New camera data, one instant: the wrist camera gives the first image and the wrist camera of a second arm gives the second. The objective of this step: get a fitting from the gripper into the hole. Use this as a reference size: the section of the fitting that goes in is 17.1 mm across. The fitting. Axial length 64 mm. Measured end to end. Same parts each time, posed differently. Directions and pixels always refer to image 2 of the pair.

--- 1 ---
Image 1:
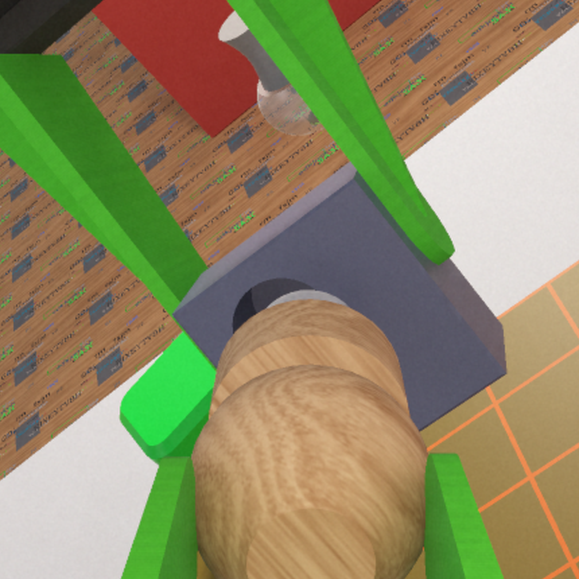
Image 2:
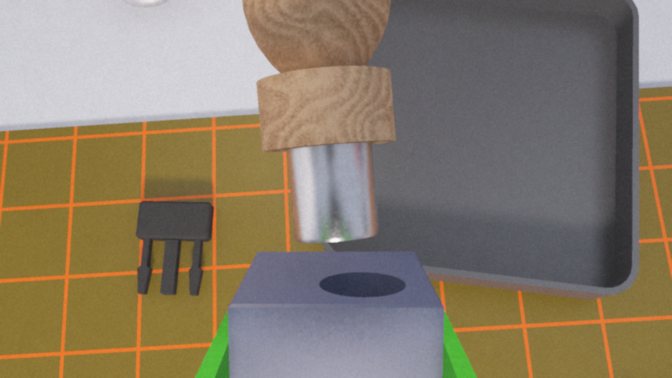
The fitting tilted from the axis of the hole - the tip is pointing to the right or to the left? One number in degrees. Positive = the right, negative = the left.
+5
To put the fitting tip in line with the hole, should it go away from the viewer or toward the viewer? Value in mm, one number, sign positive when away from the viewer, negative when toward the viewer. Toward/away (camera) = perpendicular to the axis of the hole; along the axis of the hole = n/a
-1.8
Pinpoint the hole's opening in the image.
(362, 283)
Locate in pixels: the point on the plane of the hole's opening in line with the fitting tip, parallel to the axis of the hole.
(337, 281)

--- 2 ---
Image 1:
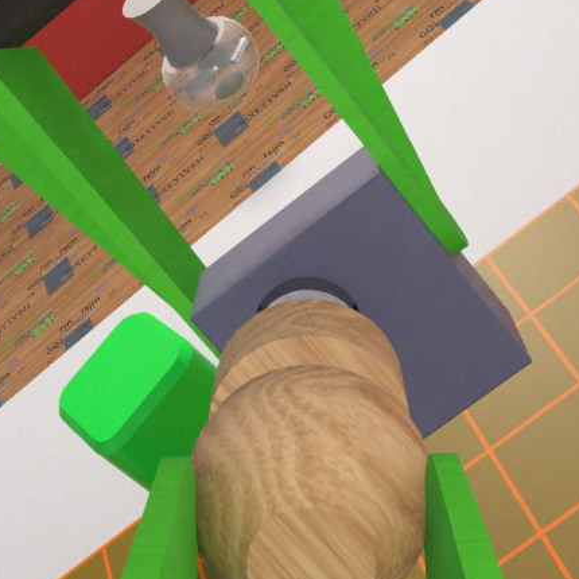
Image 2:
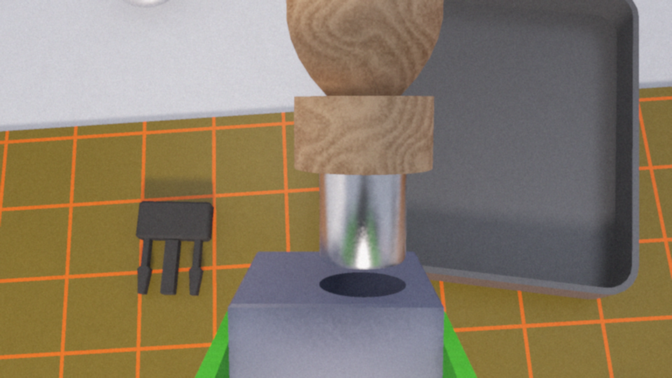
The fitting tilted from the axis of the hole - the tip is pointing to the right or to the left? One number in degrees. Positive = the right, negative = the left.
0
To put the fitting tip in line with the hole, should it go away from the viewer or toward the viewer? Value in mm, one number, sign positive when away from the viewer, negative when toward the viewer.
0.0
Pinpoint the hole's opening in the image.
(362, 283)
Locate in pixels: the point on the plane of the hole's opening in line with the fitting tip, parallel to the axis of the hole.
(362, 283)
